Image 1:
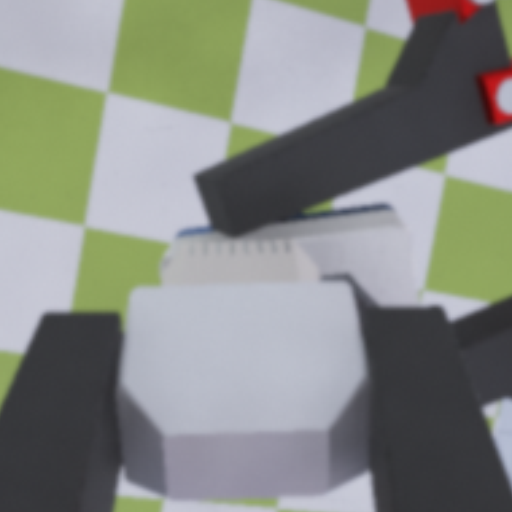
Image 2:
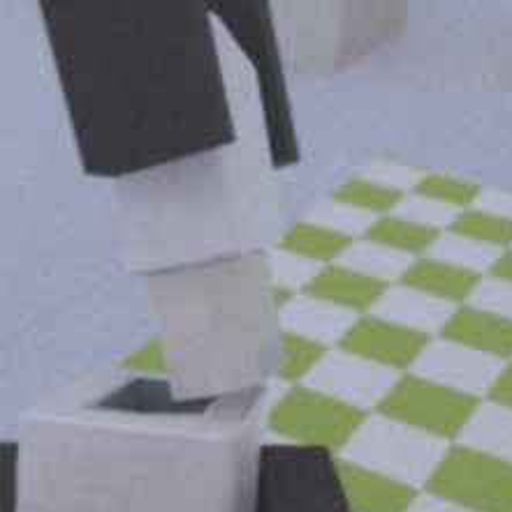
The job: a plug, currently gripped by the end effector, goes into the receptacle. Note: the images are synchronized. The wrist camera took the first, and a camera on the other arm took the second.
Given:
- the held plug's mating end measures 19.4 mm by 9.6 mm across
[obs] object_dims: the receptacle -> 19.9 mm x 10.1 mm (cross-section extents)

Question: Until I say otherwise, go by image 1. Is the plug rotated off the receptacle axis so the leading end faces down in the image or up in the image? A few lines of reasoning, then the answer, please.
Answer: Leading end at (240, 275)
30 mm back along its center line: (244, 403)
If it were straight, that would be at (231, 331)
The difference has a component of 74.8 px down in the image
At about 9.49 px/mm, that's 74.8 / 9.49 = 7.9 mm
Its back end leans asin(7.9 / 30) = 15° that way, so its leading end points up in the image
=> Up
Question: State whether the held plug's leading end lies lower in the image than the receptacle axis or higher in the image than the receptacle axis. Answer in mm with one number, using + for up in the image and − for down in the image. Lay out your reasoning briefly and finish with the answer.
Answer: Leading end at (240, 275), receptacle at (295, 327)
Gap along the axis ≈ 1.7 mm
Pushed straight in, it lands at (240, 273)
Its miss has a component of 54.2 px up in the image
Scale that way ≈ 7.64 px/mm
Offset = 54.2 / 7.64 = 7.1 mm
=> 7.1
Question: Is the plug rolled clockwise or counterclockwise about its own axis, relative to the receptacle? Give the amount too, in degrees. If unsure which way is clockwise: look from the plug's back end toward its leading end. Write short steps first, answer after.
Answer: Across its leading end, its midline runs from (163, 277) to (317, 273)
Matched to the receptacle, that would run from (164, 285) to (316, 265)
So it's rolled about 6° clockwise
=> 6 deg clockwise
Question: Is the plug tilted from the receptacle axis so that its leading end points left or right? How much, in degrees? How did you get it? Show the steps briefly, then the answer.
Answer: Leading end at (240, 275)
30 mm back along its center line: (244, 403)
If it were straight, that would be at (231, 331)
The difference has a component of 12.7 px right
At about 9.85 px/mm, that's 12.7 / 9.85 = 1.3 mm
Its back end leans asin(1.3 / 30) = 2° that way, so its leading end points left
=> 2 deg left
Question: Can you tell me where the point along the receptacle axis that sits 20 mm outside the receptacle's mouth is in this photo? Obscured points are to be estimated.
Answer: (298, 368)
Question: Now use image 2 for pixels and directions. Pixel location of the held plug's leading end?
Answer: (236, 379)
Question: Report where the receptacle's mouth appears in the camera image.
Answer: (158, 396)
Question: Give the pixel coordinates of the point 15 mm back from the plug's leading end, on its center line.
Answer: (212, 253)
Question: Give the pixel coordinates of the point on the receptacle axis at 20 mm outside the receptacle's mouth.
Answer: (170, 216)
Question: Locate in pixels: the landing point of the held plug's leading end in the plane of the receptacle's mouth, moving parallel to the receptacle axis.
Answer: (235, 394)
